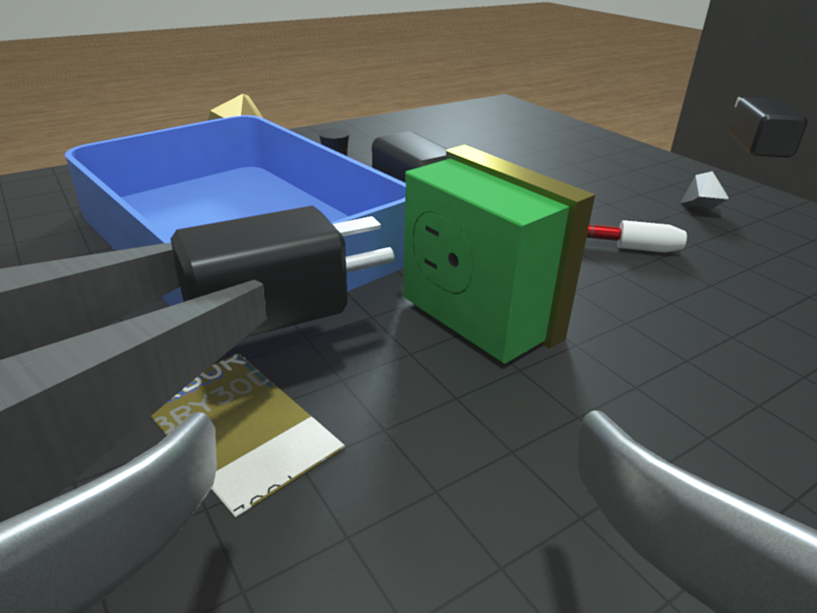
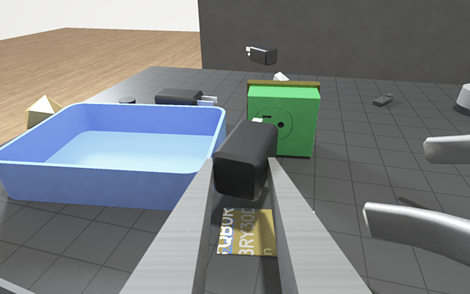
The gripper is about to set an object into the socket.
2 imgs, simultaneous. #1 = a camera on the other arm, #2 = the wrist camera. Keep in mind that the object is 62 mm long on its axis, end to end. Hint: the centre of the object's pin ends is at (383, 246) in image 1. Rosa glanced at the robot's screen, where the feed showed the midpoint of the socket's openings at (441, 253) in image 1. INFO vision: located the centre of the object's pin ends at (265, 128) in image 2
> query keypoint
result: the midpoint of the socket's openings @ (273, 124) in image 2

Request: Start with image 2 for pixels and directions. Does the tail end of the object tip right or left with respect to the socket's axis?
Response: left
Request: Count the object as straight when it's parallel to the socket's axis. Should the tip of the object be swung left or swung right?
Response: It should be swung left.
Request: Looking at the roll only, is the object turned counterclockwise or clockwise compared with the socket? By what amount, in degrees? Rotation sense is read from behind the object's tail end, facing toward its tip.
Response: 0°
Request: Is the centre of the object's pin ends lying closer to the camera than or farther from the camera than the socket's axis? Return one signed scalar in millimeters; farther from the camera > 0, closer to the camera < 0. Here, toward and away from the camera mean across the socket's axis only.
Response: -6.8
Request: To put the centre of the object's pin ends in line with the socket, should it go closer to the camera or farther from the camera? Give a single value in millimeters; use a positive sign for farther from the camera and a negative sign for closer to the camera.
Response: 6.8
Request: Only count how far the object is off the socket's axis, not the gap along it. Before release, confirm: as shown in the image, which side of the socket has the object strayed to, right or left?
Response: Left
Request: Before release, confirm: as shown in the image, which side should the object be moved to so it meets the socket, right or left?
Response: Right
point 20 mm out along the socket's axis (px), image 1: (395, 271)
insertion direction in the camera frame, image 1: [0.76, -0.34, 0.55]
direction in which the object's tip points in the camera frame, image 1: [0.89, -0.23, 0.40]
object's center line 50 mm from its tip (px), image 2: (242, 166)
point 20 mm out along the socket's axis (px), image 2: (272, 136)
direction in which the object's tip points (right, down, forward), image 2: [0.35, -0.48, 0.80]
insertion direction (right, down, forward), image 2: [0.13, -0.51, 0.85]
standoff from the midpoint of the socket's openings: 20.4 mm
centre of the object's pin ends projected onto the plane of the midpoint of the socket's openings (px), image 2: (266, 116)
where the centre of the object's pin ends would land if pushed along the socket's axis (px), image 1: (430, 229)
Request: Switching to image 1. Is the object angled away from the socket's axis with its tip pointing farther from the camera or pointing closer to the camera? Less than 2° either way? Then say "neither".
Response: closer
